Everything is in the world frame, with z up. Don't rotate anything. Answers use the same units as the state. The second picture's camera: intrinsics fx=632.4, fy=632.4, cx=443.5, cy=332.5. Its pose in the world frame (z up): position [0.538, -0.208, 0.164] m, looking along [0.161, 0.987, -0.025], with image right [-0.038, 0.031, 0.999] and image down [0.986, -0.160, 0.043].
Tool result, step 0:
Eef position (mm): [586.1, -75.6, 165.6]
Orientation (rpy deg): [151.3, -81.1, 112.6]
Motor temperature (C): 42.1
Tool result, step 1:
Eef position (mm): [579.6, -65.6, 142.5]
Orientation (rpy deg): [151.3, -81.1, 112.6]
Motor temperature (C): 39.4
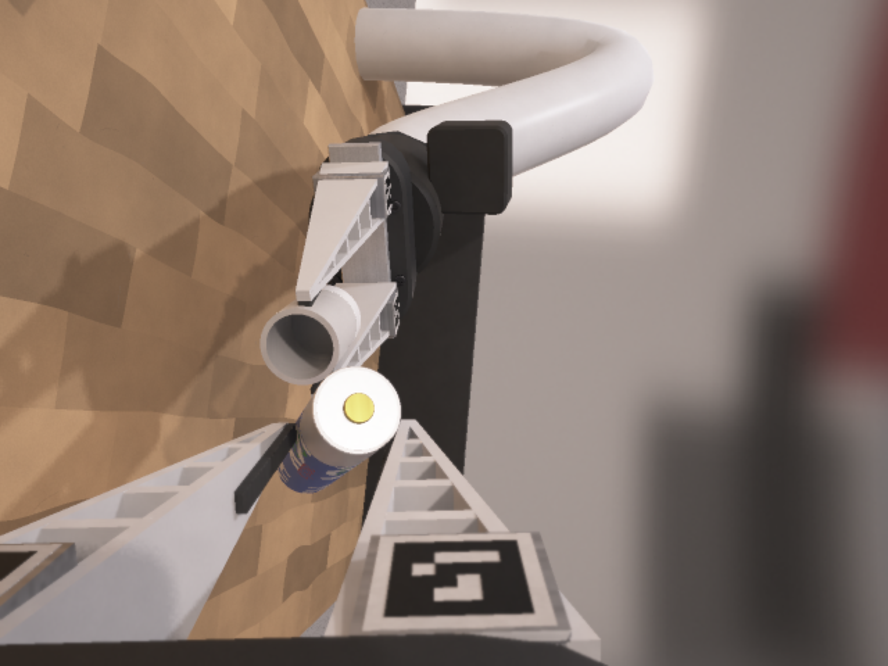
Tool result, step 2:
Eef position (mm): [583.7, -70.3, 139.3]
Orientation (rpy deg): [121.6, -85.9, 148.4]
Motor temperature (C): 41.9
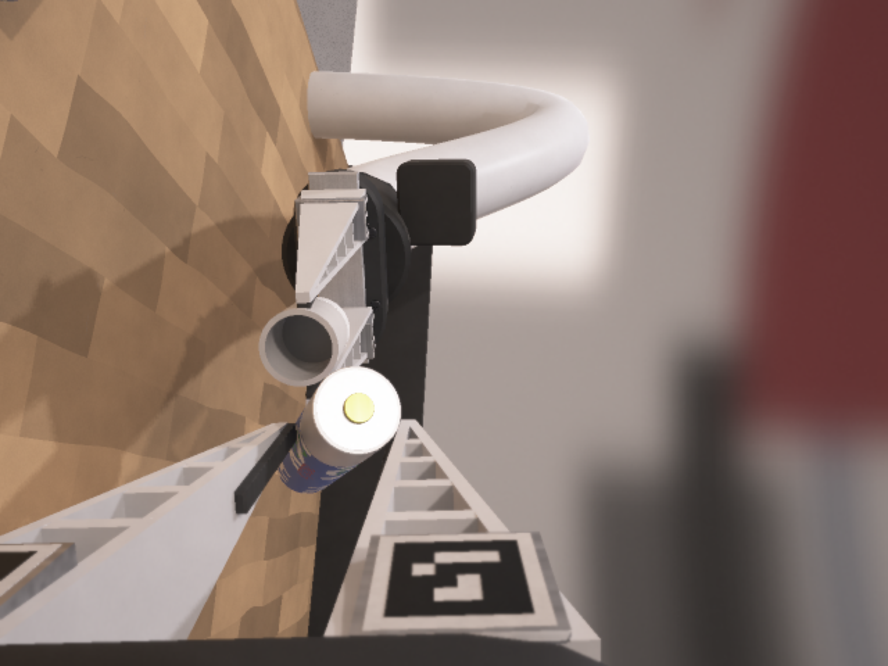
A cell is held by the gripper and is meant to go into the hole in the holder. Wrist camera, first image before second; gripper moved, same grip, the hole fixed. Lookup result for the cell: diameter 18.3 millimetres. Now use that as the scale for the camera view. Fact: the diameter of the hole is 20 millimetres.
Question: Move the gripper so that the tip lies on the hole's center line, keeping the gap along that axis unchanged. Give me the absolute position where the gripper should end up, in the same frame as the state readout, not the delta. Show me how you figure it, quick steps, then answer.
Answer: Now at [583.7, -70.3, 139.3]
Move by [-31.7, -0.3, -4.3]
x: 583.7 - 31.7 = 552.0
y: -70.3 - 0.3 = -70.6
z: 139.3 - 4.3 = 135.0
Answer: [552.0, -70.6, 135.0]
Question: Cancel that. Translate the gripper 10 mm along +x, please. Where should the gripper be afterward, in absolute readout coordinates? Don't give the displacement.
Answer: [593.7, -70.3, 139.3]
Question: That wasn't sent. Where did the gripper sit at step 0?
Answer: [586.1, -75.6, 165.6]
